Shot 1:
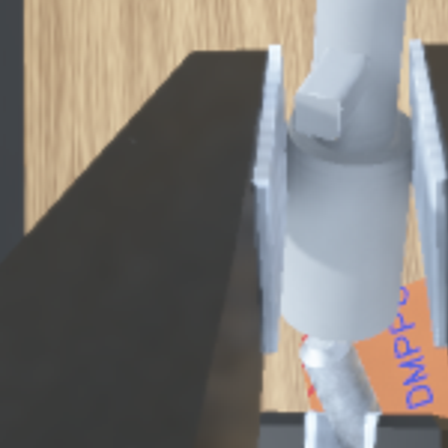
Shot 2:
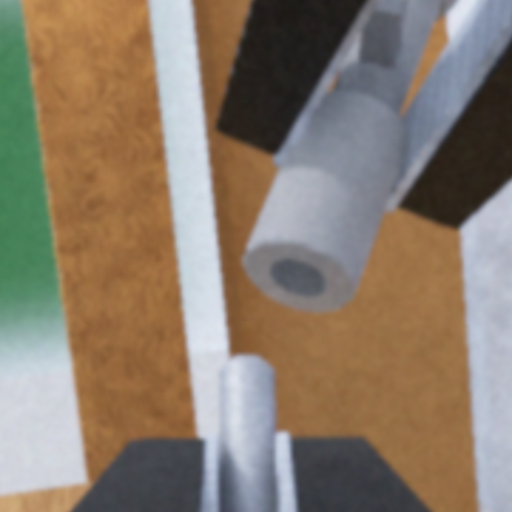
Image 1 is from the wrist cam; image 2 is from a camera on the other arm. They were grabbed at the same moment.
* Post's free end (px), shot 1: x=322, y=339
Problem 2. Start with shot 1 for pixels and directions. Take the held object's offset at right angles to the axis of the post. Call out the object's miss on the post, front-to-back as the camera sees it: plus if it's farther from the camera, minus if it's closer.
-5.1 mm
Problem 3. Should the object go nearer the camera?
No
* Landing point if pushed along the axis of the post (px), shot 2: x=300, y=349
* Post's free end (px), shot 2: x=246, y=361
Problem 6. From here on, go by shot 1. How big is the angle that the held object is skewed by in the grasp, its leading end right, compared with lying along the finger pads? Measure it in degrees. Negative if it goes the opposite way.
-5
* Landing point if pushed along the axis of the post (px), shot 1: x=361, y=360
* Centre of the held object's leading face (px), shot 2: x=298, y=278
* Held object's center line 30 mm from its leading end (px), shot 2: x=384, y=55
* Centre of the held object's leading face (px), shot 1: x=338, y=304
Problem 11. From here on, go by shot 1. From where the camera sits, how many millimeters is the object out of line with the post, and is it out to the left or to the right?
2.7 mm, to the right
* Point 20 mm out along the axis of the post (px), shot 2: x=244, y=176
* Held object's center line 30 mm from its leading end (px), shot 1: x=360, y=20
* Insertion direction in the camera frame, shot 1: [0.30, 0.82, 0.49]
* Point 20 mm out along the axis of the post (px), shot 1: x=254, y=182
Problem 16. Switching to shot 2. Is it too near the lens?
Yes
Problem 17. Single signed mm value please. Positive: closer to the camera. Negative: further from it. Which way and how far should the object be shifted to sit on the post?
-2.6
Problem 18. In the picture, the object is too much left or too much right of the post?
Too much right
